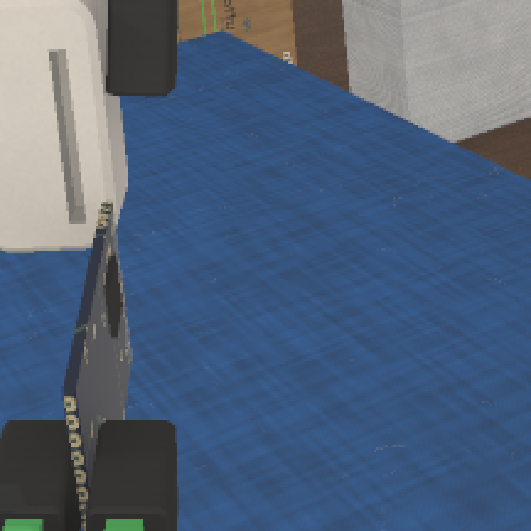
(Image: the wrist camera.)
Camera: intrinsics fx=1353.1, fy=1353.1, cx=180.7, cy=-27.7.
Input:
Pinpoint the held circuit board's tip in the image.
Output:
(117,279)
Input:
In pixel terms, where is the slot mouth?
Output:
(67,138)
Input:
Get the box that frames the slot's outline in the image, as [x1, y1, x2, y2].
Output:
[48, 49, 86, 223]
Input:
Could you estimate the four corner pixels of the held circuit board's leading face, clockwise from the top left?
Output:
(101,200), (112,200), (132,356), (122,356)
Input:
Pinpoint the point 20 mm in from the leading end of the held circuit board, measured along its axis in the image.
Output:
(105,351)
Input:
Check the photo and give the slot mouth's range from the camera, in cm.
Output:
20.6 cm
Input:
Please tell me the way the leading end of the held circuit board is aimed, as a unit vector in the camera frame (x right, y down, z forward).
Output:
[0.04, -0.29, 0.96]
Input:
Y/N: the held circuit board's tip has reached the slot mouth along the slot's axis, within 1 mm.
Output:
yes
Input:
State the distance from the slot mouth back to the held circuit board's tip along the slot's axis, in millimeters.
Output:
0.4 mm
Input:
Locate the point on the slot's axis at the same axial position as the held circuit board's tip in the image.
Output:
(67,139)
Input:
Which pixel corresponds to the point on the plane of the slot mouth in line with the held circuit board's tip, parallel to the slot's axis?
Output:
(117,278)
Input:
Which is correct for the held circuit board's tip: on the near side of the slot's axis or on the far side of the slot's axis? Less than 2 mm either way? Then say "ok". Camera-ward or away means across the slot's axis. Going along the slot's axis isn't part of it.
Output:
far side
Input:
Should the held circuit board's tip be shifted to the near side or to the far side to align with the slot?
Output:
near side
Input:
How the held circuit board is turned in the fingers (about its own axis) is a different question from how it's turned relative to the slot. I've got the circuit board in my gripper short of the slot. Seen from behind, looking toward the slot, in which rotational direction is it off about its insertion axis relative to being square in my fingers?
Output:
Counter-clockwise
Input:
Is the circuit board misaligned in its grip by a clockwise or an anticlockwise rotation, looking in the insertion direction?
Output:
Anticlockwise
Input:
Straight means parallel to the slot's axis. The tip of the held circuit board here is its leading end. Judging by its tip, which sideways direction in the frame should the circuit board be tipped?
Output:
Right
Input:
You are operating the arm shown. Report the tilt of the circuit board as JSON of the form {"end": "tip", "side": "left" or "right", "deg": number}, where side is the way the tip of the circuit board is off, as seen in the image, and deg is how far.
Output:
{"end": "tip", "side": "left", "deg": 2}
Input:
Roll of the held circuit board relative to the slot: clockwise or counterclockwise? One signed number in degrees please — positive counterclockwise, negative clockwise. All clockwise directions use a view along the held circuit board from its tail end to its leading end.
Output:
+1
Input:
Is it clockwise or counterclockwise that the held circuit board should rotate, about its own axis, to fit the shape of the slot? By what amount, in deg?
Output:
clockwise, 1°
